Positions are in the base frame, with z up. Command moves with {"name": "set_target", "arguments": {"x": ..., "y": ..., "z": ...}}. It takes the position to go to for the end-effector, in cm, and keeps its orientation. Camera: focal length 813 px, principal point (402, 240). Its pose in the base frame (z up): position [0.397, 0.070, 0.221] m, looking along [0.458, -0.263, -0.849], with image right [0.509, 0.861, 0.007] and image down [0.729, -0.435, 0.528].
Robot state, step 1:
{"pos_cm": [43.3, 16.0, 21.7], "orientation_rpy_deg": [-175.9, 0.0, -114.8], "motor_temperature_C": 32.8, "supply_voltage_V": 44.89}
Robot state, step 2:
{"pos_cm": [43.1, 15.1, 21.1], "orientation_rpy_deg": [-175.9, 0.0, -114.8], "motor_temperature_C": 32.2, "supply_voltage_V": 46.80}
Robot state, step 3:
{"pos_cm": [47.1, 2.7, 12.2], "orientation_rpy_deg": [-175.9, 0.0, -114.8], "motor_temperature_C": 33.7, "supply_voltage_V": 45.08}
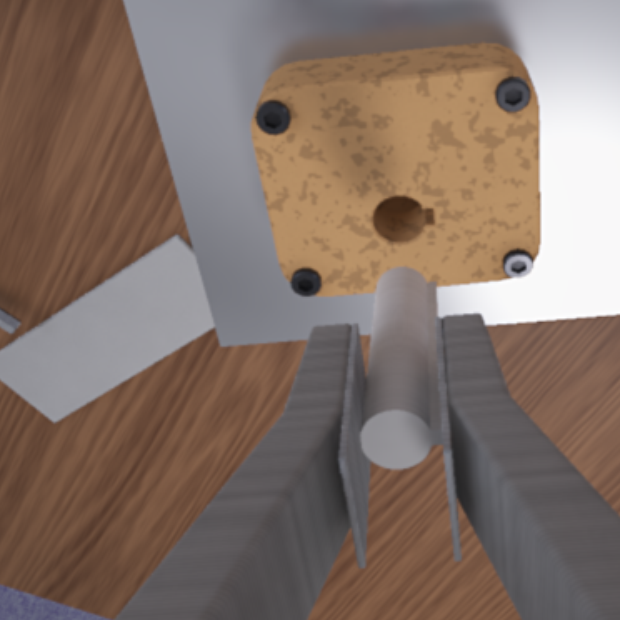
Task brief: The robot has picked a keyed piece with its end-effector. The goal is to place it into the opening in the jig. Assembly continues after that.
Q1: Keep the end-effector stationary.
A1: {"name": "set_target", "arguments": {"x": 47.1, "y": 2.7, "z": 12.2}}
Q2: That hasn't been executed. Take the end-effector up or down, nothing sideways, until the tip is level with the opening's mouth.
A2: {"name": "set_target", "arguments": {"x": 47.1, "y": 2.7, "z": 10.1}}
